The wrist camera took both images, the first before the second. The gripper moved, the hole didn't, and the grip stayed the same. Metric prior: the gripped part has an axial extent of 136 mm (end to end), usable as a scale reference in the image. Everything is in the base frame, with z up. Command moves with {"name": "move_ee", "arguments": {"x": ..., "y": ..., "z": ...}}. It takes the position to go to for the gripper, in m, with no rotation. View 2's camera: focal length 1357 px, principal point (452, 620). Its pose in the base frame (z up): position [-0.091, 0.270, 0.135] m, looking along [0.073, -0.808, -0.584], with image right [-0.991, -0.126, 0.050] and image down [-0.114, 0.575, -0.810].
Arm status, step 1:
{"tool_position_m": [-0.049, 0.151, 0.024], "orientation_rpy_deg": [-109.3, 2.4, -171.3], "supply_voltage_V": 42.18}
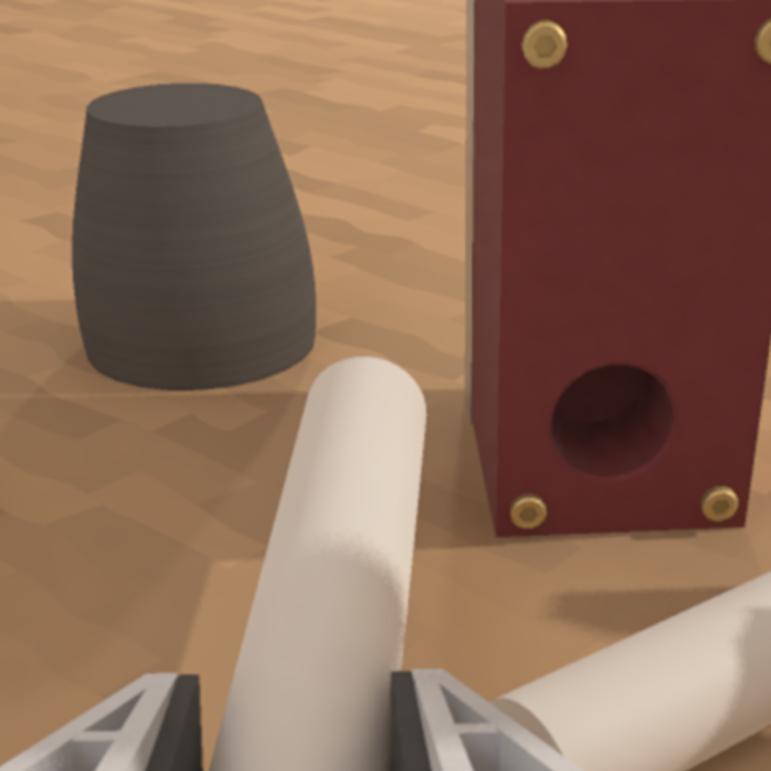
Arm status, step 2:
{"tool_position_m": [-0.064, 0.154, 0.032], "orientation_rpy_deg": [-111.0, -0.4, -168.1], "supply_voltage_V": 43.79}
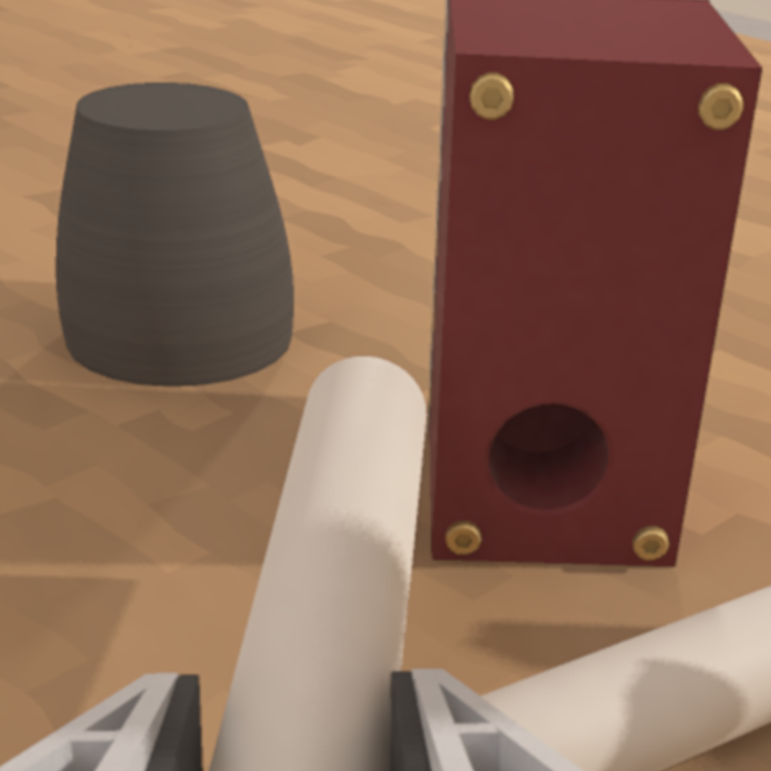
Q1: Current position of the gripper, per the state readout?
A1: [-0.064, 0.154, 0.032]

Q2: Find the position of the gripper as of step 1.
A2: [-0.049, 0.151, 0.024]
